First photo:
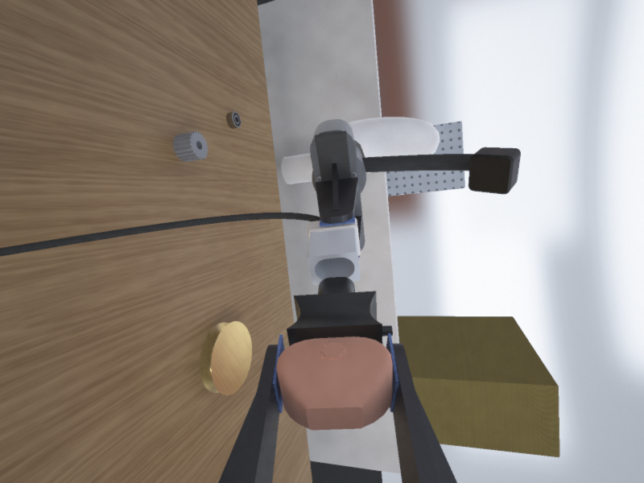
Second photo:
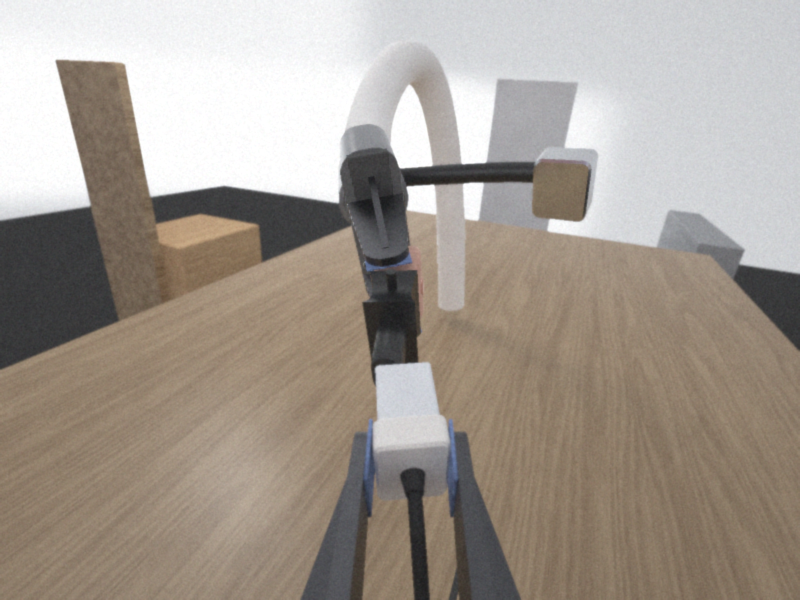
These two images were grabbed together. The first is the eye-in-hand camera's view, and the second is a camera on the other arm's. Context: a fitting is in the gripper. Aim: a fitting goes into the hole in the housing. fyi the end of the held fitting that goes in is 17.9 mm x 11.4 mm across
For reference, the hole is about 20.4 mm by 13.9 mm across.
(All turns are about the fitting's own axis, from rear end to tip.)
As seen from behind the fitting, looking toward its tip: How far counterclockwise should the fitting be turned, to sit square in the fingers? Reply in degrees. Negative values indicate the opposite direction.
-4
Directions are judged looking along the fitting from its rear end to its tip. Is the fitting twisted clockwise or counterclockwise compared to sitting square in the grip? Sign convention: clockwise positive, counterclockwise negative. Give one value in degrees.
-4
